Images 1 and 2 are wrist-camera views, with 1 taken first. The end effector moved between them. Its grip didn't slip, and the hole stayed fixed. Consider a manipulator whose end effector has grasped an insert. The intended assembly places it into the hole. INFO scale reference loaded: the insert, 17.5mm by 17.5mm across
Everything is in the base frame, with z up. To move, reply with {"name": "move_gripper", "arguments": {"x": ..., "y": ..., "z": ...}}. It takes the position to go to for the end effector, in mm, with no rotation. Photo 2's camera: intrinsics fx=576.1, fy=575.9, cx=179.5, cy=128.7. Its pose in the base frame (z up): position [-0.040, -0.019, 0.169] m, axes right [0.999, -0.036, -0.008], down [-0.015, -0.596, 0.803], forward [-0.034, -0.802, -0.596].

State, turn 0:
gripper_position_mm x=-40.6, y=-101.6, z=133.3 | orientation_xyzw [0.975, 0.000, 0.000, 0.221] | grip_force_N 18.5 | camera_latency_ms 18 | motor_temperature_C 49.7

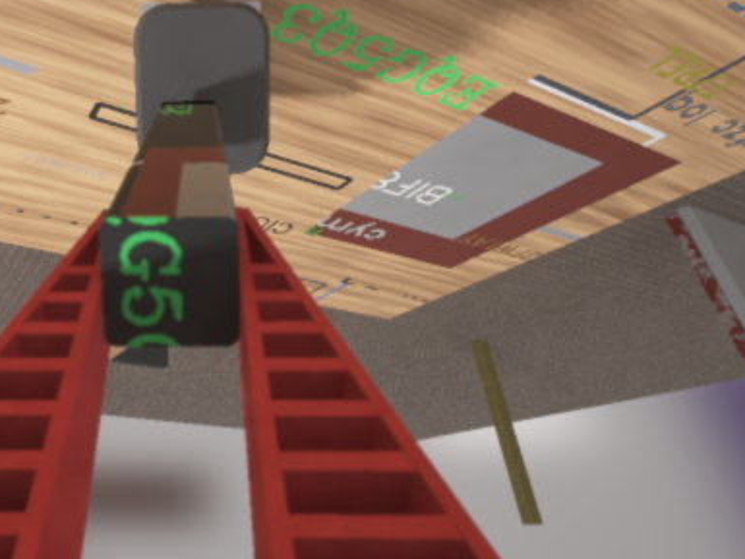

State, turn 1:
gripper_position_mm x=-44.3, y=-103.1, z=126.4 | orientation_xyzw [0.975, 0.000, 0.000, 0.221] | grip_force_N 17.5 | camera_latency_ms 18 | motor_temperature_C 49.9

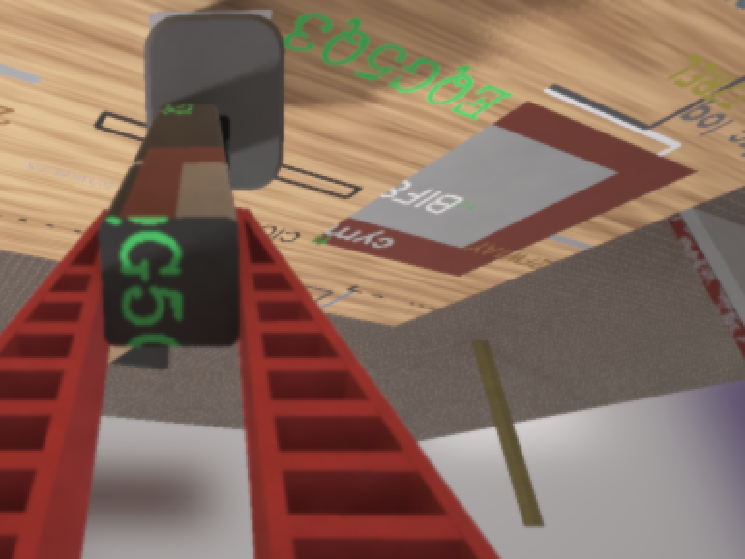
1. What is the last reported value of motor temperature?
49.9 C
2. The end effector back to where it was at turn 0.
{"name": "move_gripper", "arguments": {"x": -40.6, "y": -101.6, "z": 133.3}}
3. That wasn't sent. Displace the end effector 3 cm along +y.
{"name": "move_gripper", "arguments": {"x": -44.3, "y": -73.1, "z": 126.4}}
